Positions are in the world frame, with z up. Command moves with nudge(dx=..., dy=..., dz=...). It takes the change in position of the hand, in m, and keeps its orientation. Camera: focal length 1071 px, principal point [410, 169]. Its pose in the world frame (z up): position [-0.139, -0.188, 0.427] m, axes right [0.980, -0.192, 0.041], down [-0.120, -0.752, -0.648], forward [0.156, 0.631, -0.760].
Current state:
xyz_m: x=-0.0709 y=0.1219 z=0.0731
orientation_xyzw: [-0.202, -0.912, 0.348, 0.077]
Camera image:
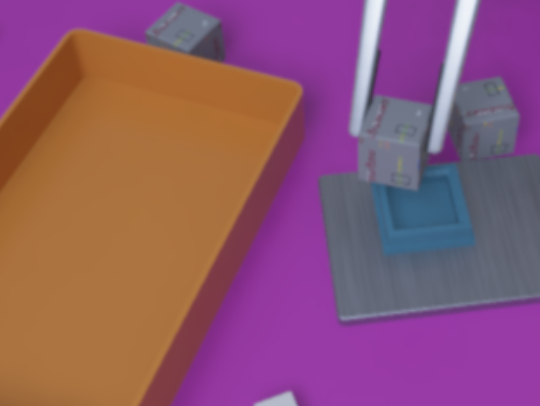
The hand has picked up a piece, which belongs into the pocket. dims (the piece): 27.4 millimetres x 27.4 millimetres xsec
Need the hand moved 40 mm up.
nudge(dx=0.0000, dy=0.0000, dz=0.0400)
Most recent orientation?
[-0.202, -0.912, 0.348, 0.077]
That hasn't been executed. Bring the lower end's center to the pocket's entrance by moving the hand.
nudge(dx=0.0109, dy=-0.0120, dz=-0.0115)
